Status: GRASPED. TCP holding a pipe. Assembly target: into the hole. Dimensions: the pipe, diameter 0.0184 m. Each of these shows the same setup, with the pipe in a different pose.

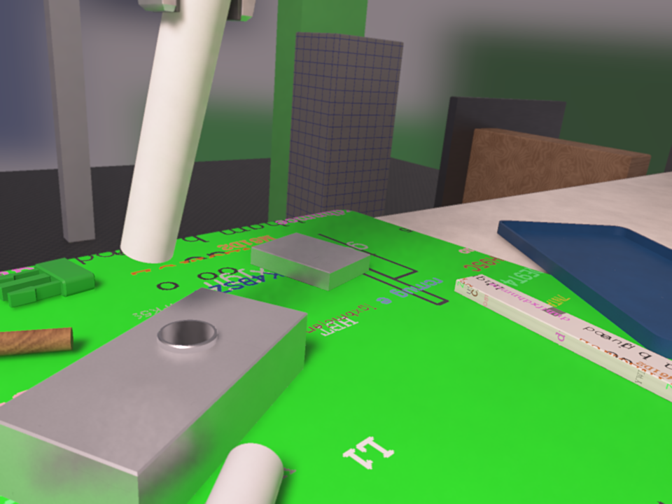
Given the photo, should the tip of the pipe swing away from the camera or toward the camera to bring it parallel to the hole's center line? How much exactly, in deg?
toward, 10°
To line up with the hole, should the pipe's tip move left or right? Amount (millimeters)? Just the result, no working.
right, 13.8 mm
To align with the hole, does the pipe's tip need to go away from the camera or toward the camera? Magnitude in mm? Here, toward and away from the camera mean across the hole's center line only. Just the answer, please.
toward, 10.0 mm
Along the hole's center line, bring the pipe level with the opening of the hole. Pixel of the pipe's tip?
x=149, y=322
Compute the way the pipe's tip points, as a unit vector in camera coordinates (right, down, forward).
[-0.32, 0.85, 0.41]

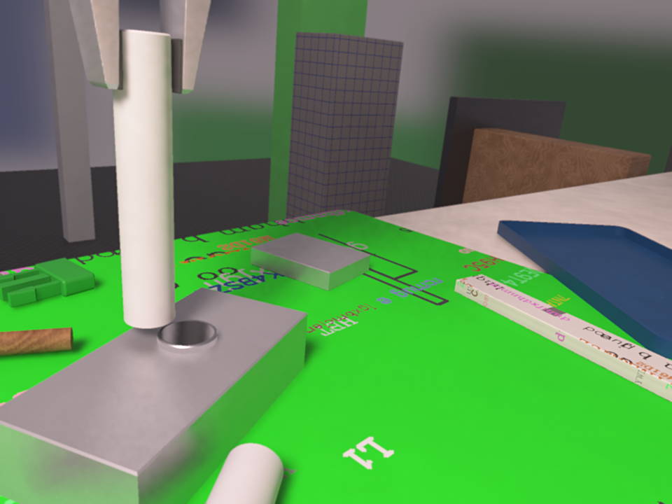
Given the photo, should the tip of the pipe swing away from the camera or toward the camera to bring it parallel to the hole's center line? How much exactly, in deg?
0°
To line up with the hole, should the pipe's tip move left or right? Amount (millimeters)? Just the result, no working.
right, 13.6 mm
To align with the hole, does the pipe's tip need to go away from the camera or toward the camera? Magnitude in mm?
toward, 8.2 mm
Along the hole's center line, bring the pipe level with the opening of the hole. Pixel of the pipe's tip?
x=150, y=324
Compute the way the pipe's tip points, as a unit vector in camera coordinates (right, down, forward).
[-0.08, 0.94, 0.33]

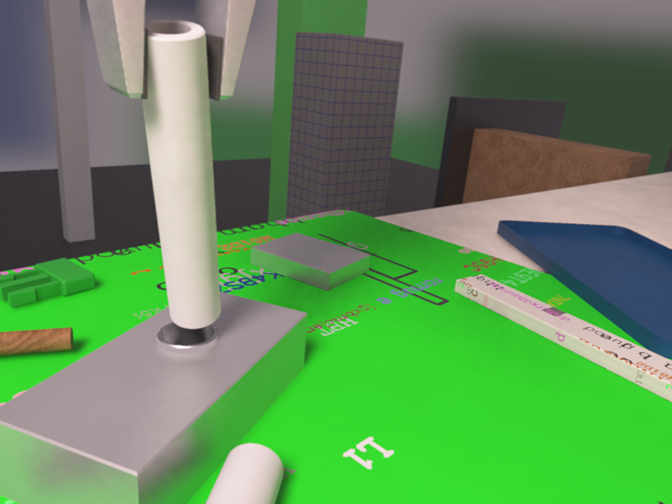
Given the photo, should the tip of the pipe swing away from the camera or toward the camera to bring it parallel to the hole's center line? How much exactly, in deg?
toward, 17°
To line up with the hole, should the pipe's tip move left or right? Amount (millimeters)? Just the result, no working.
left, 2.8 mm
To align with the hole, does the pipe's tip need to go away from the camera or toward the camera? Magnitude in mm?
toward, 0.6 mm
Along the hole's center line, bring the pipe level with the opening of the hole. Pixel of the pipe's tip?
x=195, y=331
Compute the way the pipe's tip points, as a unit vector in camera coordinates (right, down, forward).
[-0.09, 0.80, 0.60]

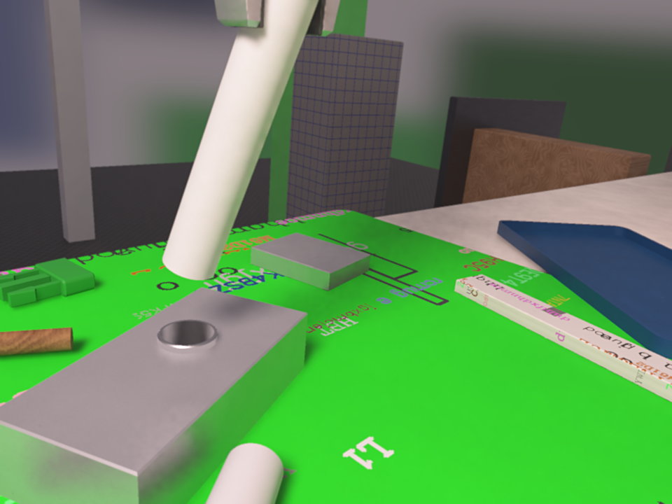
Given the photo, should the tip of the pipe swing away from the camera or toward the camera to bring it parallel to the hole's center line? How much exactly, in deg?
toward, 9°
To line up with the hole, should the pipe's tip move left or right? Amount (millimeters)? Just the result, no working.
left, 0.5 mm
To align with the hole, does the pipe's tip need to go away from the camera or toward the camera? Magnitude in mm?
away, 4.8 mm
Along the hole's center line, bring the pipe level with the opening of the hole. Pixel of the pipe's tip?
x=189, y=338
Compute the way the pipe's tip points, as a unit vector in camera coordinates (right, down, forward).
[-0.40, 0.84, 0.37]

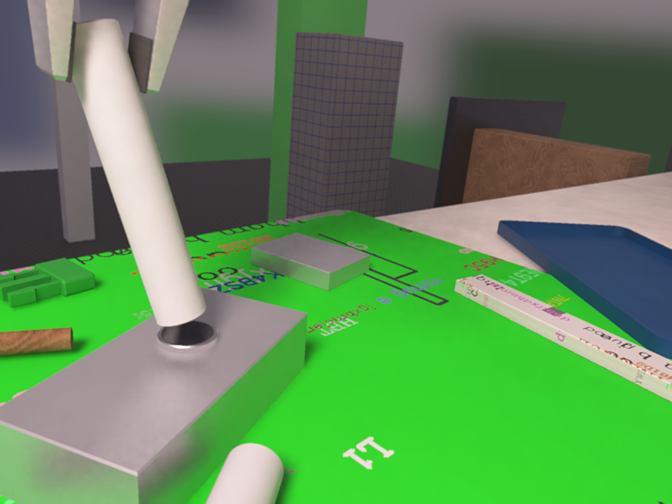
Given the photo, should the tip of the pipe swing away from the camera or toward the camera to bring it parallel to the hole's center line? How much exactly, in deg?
away, 5°
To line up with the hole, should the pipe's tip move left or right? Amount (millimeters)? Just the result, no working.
right, 2.1 mm
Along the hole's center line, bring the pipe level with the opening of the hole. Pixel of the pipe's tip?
x=182, y=332
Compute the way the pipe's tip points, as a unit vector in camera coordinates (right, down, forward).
[0.20, 0.93, 0.32]

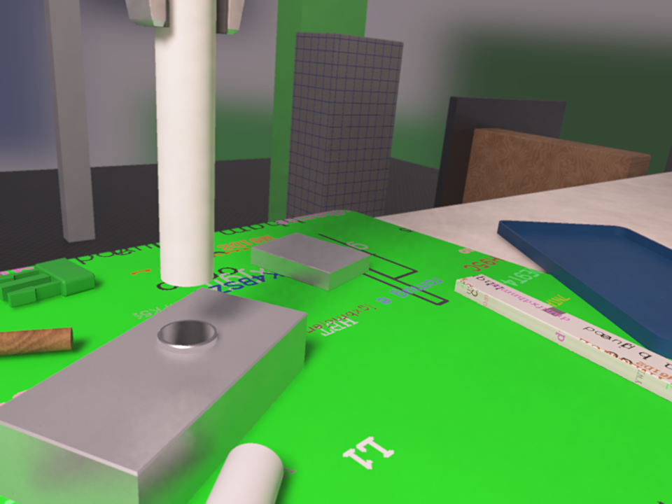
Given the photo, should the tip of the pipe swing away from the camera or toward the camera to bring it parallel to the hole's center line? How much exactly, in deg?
0°
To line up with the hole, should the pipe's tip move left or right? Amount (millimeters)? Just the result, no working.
0.0 mm
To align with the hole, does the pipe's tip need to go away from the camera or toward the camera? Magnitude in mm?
0.0 mm
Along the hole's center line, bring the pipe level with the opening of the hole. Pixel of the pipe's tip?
x=187, y=332
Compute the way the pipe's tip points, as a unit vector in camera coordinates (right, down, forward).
[-0.08, 0.94, 0.33]

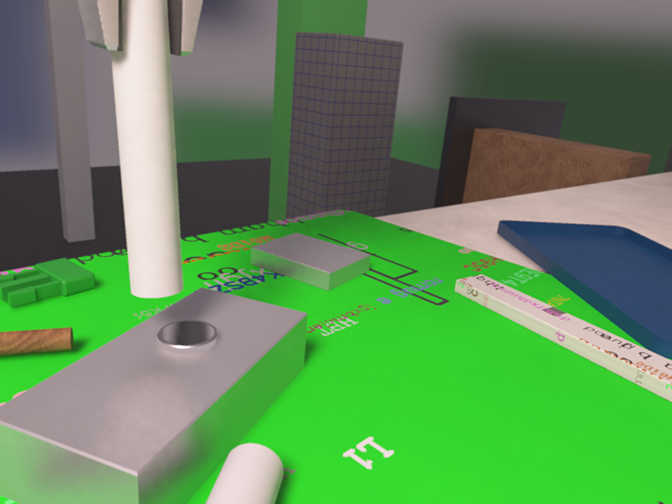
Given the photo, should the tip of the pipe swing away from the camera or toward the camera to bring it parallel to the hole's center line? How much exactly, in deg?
away, 5°
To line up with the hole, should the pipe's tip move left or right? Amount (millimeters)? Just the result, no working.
right, 10.6 mm
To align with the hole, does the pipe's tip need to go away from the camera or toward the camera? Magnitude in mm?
toward, 5.4 mm
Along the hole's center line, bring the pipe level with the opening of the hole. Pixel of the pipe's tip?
x=158, y=327
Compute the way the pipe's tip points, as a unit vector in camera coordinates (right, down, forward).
[-0.02, 0.96, 0.27]

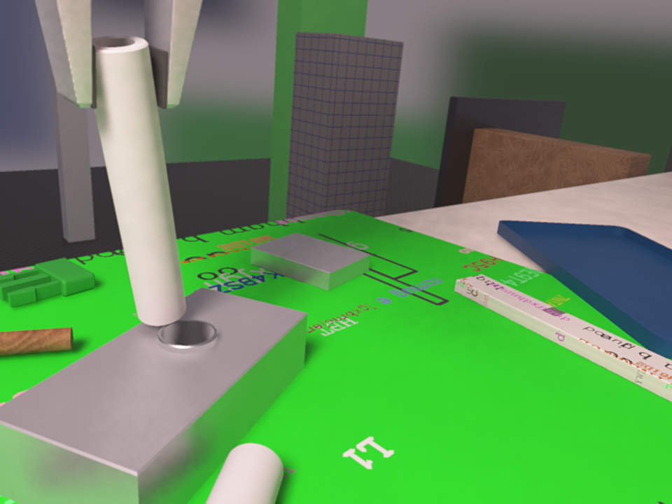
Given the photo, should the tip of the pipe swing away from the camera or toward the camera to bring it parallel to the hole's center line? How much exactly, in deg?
toward, 13°
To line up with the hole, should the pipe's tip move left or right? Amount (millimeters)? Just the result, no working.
right, 9.4 mm
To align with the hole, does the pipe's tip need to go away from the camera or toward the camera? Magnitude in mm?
toward, 15.0 mm
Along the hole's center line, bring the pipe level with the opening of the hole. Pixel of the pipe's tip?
x=162, y=315
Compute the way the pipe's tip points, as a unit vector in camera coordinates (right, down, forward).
[-0.04, 0.83, 0.56]
